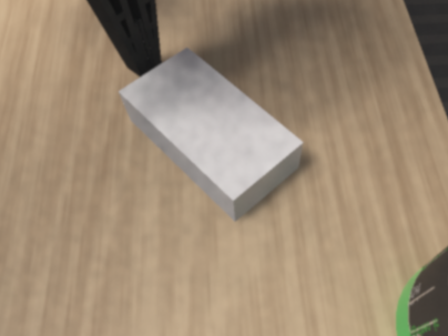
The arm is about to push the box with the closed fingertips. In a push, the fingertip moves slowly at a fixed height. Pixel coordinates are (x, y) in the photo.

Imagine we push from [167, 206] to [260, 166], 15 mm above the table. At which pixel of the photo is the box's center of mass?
[210, 130]

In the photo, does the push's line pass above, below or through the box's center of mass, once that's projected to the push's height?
Below it

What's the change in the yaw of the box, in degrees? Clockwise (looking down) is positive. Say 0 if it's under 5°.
-35
